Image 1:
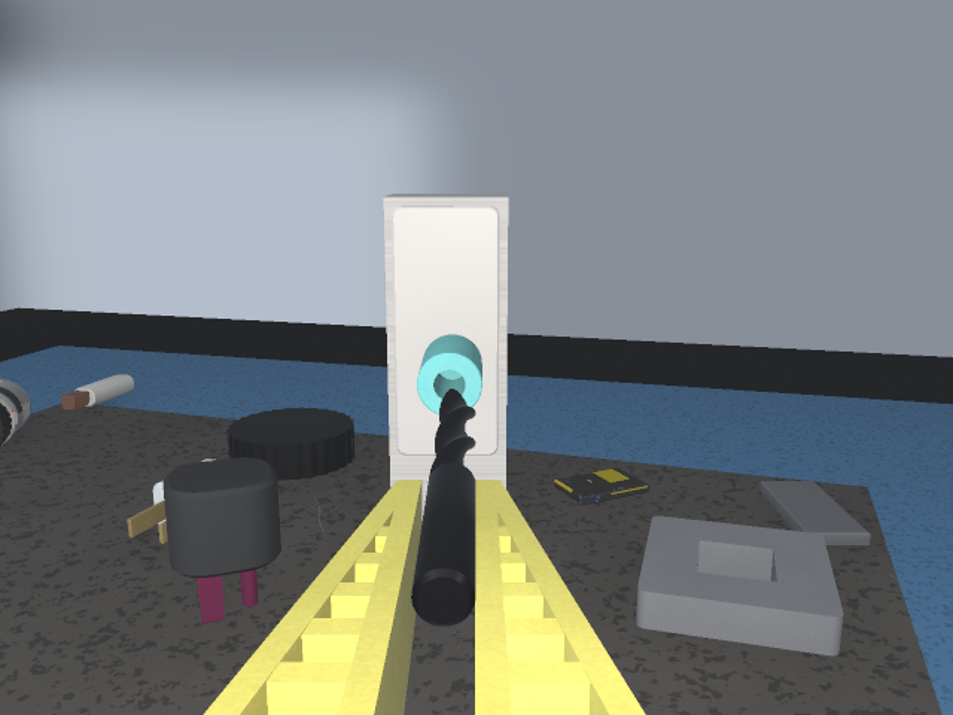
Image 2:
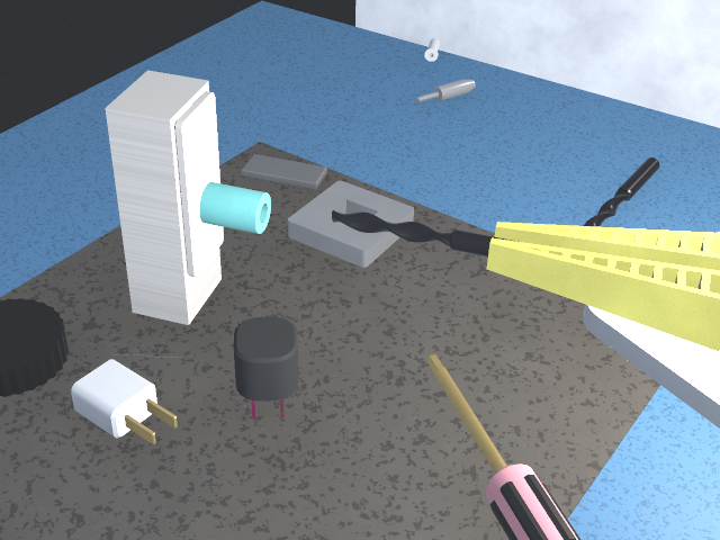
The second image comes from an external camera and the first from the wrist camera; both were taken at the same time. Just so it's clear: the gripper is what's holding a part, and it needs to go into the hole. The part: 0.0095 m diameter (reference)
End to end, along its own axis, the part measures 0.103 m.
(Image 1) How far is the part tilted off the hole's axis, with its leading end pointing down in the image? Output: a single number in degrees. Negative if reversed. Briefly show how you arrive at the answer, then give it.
Leading end at (458, 404)
50 mm back along its center line: (453, 471)
If it were straight, that would be at (452, 470)
The difference has a component of 0.4 px down in the image
At about 4.54 px/mm, that's 0.4 / 4.54 = 0.1 mm
Its tail end leans asin(0.1 / 50) = 0° that way
Final answer: 0
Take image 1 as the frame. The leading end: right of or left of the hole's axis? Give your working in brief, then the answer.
Leading end at (458, 404), hole at (449, 385)
Gap along the axis ≈ 33.9 mm
Pushed straight in, it lands at (460, 373)
Its miss has a component of 11.5 px right
Scale that way ≈ 3.27 px/mm
Offset = 11.5 / 3.27 = 3.5 mm
Final answer: Right
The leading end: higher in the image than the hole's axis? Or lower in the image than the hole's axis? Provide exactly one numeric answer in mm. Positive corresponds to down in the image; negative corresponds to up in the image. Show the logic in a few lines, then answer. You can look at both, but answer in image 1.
Leading end at (458, 404), hole at (449, 385)
Gap along the axis ≈ 33.9 mm
Pushed straight in, it lands at (460, 373)
Its miss has a component of 11.9 px up in the image
Scale that way ≈ 3.17 px/mm
Offset = 11.9 / 3.17 = 3.8 mm
Final answer: -3.8
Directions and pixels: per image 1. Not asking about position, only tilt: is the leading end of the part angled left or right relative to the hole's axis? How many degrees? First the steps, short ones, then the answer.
Leading end at (458, 404)
50 mm back along its center line: (453, 471)
If it were straight, that would be at (452, 470)
The difference has a component of 0.9 px right
At about 4.81 px/mm, that's 0.9 / 4.81 = 0.2 mm
Its tail end leans asin(0.2 / 50) = 0° that way
Final answer: 0°
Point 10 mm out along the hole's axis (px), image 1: (448, 393)
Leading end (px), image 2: (333, 216)
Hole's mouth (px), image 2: (263, 213)
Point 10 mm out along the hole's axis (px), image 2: (283, 217)
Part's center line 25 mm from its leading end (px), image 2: (384, 226)
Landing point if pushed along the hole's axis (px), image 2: (266, 203)
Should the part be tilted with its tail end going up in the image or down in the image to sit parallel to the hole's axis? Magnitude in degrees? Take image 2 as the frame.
0°
